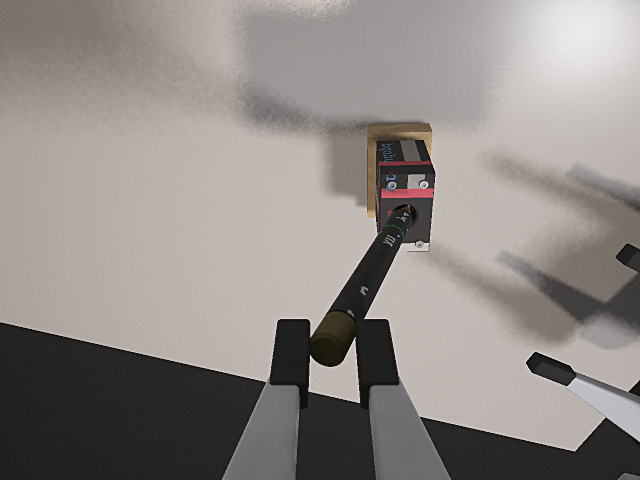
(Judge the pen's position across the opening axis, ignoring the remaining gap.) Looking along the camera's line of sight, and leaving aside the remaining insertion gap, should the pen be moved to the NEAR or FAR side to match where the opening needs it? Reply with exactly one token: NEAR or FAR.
FAR

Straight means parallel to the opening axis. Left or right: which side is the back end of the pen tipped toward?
Left

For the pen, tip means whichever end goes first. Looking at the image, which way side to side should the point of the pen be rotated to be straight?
Left

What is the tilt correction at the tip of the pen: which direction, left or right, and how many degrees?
Left, 12°

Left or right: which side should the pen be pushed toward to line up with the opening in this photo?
left

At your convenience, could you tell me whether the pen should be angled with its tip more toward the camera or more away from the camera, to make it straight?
Toward

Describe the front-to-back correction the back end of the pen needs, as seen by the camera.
Leaning away from the camera
